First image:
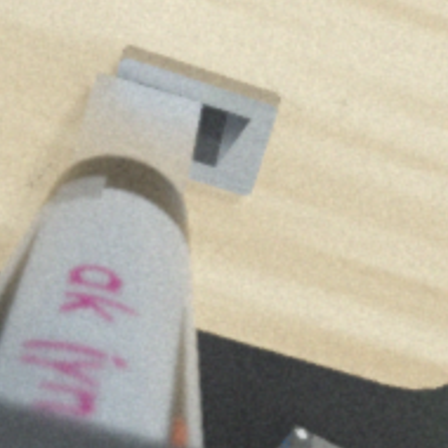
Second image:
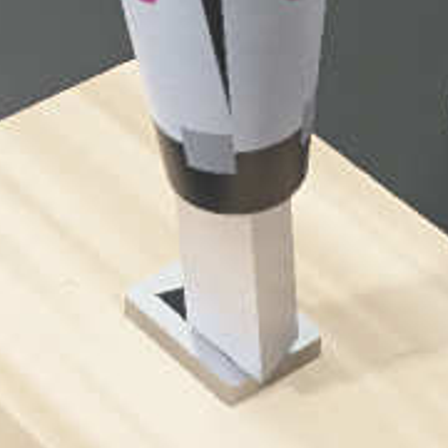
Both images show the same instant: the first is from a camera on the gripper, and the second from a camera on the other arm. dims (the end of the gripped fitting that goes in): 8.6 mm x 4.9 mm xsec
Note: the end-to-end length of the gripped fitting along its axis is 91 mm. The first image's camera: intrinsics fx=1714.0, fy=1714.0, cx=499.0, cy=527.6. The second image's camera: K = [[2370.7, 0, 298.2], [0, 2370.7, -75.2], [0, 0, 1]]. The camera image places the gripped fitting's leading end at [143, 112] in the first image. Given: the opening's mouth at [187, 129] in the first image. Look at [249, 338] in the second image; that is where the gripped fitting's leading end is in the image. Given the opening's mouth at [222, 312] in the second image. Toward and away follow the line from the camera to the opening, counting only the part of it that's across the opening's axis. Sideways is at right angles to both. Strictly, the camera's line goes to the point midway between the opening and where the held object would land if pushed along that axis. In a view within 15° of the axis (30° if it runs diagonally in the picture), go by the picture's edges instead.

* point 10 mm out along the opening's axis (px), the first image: [170, 195]
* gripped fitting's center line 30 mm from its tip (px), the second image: [226, 28]
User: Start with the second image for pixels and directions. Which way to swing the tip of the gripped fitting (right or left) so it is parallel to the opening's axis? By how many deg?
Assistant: left, 5°
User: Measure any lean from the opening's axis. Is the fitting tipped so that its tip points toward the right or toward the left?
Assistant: Its tip points toward the right.
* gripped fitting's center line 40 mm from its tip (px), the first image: [77, 386]
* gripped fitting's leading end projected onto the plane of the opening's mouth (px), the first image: [144, 109]
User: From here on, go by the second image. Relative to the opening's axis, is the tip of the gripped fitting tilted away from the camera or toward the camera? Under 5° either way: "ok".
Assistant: ok
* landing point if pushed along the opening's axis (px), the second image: [249, 342]
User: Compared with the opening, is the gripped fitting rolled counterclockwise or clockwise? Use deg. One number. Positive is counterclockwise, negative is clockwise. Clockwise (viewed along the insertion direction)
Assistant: 1
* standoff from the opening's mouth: 0.5 mm
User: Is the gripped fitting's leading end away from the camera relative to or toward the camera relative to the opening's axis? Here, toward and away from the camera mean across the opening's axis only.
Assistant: toward
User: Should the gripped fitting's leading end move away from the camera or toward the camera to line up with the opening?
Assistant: away
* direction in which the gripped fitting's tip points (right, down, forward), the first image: [-0.05, -0.63, 0.78]
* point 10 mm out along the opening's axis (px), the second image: [227, 212]
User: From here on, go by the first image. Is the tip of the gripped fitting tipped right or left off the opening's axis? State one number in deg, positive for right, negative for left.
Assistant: -1
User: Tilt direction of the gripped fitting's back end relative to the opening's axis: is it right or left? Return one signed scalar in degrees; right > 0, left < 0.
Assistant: 1
